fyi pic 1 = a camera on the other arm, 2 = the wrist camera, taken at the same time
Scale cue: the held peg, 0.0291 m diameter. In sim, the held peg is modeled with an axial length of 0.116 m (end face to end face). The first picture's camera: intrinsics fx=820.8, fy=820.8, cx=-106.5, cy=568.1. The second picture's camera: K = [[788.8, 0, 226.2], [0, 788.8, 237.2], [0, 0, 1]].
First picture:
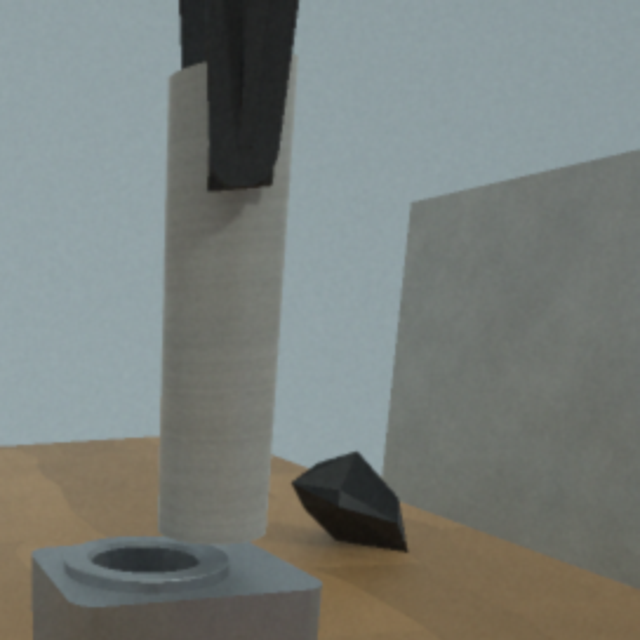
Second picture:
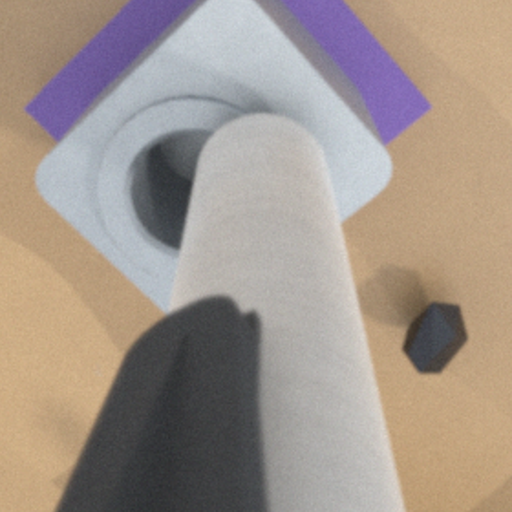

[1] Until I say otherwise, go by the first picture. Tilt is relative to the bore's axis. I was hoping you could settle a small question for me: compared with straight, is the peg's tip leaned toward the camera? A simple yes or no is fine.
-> No
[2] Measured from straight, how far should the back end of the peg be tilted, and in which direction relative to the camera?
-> 2°, away from the camera
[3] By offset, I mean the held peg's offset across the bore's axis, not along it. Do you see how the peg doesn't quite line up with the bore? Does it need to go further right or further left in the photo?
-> It needs to go further left.
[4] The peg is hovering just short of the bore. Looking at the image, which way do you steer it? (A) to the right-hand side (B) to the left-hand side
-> B
